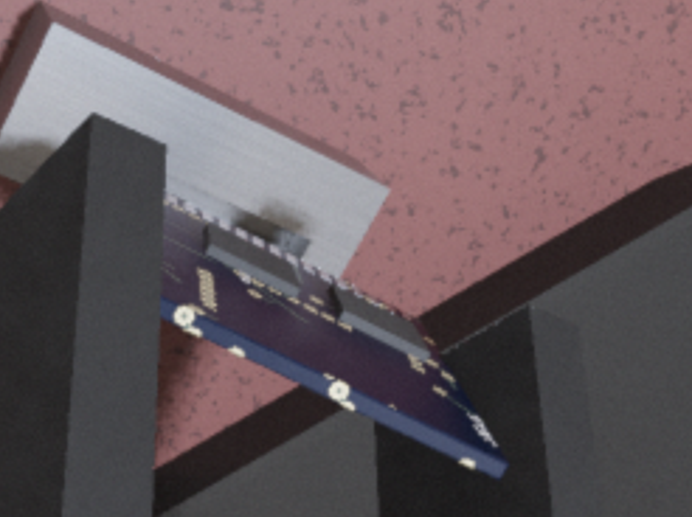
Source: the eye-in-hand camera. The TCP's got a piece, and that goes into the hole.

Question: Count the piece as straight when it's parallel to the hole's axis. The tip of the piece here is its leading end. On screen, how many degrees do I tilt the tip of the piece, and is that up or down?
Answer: 8°, up

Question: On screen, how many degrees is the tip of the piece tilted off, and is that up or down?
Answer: 8°, down

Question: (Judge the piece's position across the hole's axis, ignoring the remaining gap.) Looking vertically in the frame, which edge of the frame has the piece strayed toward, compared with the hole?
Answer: The top edge

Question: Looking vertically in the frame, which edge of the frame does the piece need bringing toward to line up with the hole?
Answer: The bottom edge

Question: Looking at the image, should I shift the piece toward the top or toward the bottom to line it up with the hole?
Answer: Shift it toward the bottom of the image.

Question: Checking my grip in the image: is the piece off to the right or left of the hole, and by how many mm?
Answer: Right, 1.9 mm

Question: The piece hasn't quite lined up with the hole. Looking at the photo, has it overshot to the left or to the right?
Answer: It has overshot to the right.

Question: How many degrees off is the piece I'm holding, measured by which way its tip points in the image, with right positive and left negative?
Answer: 11°
